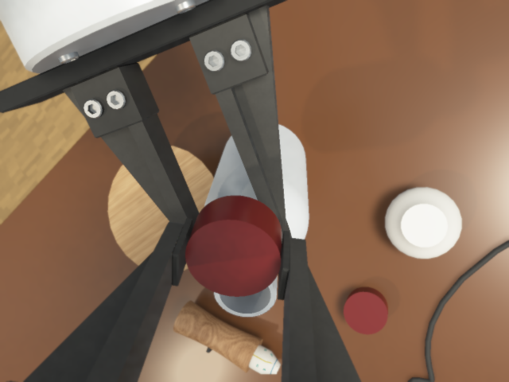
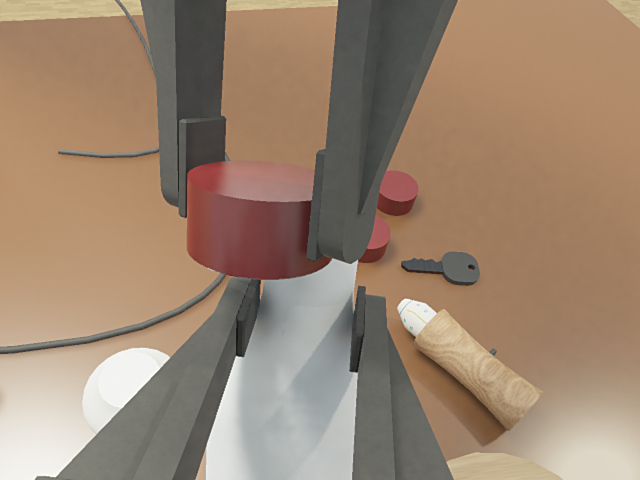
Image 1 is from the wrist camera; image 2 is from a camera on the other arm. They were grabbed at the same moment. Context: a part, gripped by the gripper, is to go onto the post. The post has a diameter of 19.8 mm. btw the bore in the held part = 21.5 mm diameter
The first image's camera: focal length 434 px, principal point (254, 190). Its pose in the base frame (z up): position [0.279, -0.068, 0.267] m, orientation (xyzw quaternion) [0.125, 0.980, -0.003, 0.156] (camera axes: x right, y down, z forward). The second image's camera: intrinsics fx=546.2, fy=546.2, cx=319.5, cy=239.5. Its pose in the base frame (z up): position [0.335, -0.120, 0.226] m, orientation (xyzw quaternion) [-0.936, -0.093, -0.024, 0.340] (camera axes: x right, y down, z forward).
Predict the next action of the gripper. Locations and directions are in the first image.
Shift the part 5.0 mm to the right and 23.8 mm away from the viewer. Then slide it straight on.
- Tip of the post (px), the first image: (244, 294)
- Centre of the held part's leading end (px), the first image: (238, 232)
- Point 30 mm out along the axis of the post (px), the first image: (233, 376)
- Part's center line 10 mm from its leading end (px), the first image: (233, 254)
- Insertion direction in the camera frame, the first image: [0.08, -0.48, 0.87]
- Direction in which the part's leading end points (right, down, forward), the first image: [0.08, -0.48, 0.87]
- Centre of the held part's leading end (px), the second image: (260, 249)
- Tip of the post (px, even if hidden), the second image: (315, 221)
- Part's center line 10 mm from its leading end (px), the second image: (264, 193)
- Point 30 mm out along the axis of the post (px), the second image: (330, 73)
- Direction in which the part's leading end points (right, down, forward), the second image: [-0.10, 0.93, 0.35]
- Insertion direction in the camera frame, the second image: [-0.10, 0.93, 0.36]
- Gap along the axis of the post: 1.8 mm
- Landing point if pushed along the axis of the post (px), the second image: (260, 259)
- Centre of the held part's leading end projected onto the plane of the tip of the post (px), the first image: (238, 229)
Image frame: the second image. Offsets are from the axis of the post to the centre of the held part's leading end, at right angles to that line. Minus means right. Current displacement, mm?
9.8 mm
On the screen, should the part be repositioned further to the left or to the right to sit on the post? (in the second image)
It should be repositioned further to the right.
